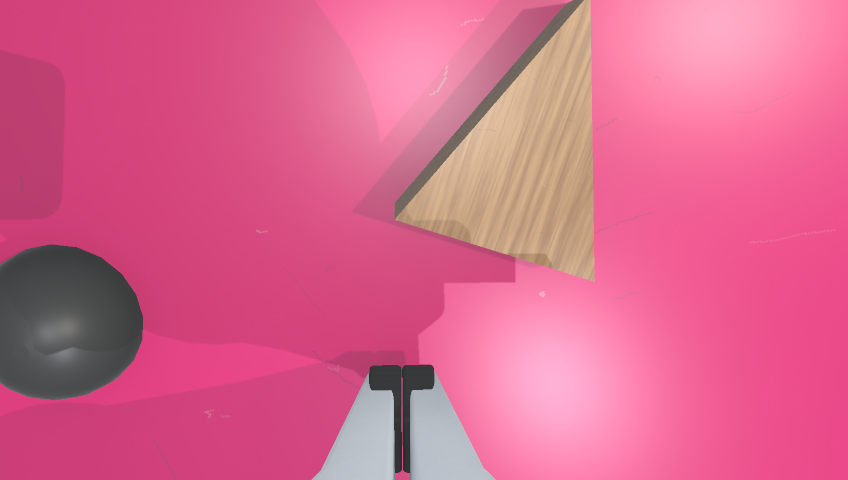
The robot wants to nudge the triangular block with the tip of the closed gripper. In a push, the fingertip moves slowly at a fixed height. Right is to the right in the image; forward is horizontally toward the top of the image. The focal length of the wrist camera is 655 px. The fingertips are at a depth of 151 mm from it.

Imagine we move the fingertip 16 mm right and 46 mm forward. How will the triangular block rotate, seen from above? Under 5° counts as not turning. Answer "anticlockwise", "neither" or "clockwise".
clockwise

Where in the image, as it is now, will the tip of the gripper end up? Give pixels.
(474, 193)

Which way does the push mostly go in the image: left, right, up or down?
up

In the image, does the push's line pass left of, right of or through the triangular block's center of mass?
Left of it

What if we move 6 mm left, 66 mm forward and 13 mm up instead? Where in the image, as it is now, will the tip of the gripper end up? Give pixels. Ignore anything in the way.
(366, 99)
